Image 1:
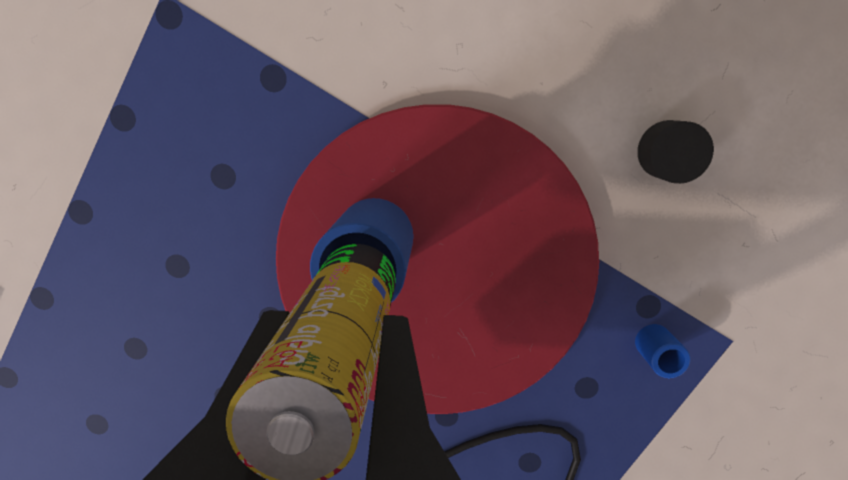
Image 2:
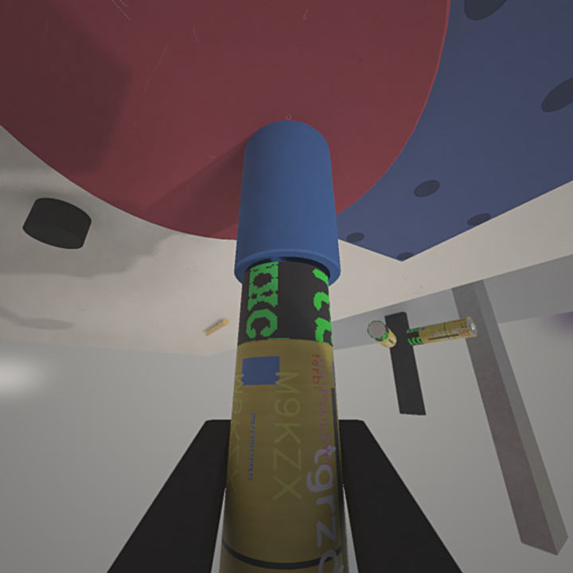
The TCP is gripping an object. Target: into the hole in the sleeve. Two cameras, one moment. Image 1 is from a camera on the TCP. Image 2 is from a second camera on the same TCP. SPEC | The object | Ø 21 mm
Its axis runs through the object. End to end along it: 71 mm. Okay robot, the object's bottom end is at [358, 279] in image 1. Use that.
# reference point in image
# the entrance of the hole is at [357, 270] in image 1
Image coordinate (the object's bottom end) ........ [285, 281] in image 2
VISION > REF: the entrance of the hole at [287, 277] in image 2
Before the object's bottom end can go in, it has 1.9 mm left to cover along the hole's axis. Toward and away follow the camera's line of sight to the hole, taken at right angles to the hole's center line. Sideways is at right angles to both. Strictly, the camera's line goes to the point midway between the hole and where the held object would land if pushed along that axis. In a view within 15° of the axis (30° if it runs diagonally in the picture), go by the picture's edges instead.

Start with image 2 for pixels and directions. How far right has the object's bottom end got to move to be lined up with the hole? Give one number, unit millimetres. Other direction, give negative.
0.5
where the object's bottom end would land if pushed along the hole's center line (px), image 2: [285, 274]
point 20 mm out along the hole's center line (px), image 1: [345, 294]
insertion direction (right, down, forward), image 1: [0.03, -0.24, 0.97]
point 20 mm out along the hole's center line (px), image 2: [287, 357]
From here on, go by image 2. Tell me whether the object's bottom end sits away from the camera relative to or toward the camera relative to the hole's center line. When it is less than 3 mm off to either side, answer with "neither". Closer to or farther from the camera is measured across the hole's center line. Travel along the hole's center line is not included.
neither
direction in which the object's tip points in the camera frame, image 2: [0.00, -0.91, 0.41]
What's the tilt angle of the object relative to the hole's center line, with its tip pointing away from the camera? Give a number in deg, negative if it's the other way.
1
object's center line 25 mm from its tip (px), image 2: [284, 389]
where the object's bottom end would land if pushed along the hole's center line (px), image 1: [359, 277]
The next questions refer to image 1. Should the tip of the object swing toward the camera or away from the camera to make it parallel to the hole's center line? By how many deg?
1° away
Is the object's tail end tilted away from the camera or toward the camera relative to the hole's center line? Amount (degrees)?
1° away
